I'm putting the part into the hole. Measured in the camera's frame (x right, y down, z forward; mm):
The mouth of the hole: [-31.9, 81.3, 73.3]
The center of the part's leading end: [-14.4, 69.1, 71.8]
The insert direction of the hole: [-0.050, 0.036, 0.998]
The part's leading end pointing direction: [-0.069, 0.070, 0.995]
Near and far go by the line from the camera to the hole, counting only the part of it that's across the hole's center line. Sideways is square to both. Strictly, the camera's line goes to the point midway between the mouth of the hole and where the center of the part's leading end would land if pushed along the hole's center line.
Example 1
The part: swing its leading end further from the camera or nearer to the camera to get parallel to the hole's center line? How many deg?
nearer, 2°

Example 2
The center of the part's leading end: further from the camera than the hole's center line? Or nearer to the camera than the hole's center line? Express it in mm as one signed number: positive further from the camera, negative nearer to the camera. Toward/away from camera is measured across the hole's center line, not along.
-16

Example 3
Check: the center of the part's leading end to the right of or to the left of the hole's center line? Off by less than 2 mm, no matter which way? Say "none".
right
